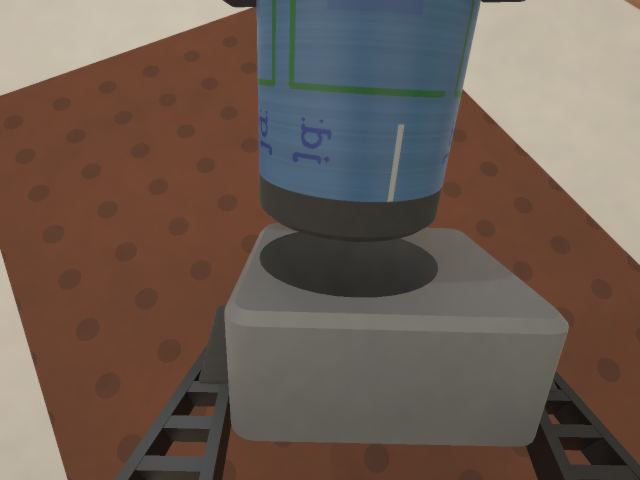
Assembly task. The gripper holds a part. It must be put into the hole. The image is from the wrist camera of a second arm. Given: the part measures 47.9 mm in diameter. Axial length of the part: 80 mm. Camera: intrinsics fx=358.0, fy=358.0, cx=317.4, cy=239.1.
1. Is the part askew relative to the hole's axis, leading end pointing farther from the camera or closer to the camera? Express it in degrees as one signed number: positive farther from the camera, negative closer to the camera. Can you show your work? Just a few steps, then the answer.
If it were straight, the part would be seen about 76° from end-on
It's seen about 70° from end-on
Its tail end leans 76 - 70 = 6° closer to the camera, so its leading end points farther from the camera
Answer: +6
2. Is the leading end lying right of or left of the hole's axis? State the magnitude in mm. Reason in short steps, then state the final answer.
Leading end at [346, 208], hole at [347, 255]
Gap along the axis ≈ 12.5 mm
Pushed straight in, it lands at [343, 249]
Its miss has a component of 4.1 px left
Scale that way ≈ 3.5 px/mm
Offset = 4.1 / 3.5 = 1.2 mm
Answer: 1.2 mm left
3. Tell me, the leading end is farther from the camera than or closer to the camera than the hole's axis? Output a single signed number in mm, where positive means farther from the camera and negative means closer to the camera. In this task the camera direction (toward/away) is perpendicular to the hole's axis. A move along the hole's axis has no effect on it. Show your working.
Leading end at [346, 208], hole at [347, 255]
Gap along the axis ≈ 12.5 mm
Pushed straight in, it lands at [343, 249]
Its miss has a component of 5.2 px farther from the camera
Scale that way ≈ 1.27 px/mm
Offset = 5.2 / 1.27 = 4.1 mm
Answer: +4.1
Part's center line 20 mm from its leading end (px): [353, 134]
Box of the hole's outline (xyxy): [259, 228, 437, 297]
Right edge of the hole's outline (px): [436, 261]
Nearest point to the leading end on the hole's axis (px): [350, 212]
